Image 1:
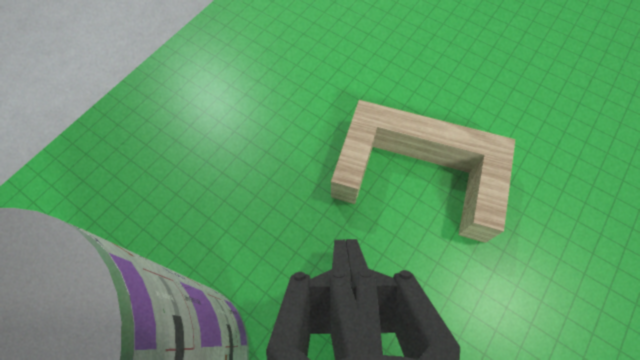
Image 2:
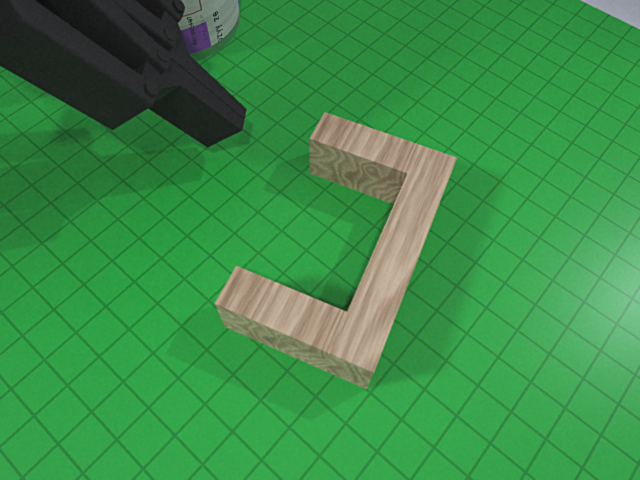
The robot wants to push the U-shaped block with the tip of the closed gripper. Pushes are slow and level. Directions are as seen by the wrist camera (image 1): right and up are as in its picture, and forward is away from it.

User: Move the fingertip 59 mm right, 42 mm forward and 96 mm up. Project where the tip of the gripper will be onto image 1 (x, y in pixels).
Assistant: (436, 86)

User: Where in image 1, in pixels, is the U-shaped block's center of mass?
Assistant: (422, 158)

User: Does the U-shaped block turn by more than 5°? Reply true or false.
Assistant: true
